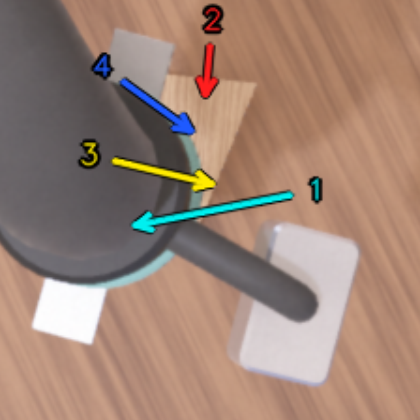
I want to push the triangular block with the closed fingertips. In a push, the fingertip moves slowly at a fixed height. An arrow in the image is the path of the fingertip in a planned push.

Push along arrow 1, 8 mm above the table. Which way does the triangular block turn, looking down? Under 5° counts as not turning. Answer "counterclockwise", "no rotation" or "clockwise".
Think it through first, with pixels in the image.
The push goes from [289, 195] to [135, 225].
In the image, it goes mostly left.
The center of mass is at [200, 135].
The push's line passes below the center of mass.
Pushing left, below the center of mass, turns it clockwise.
Answer: clockwise
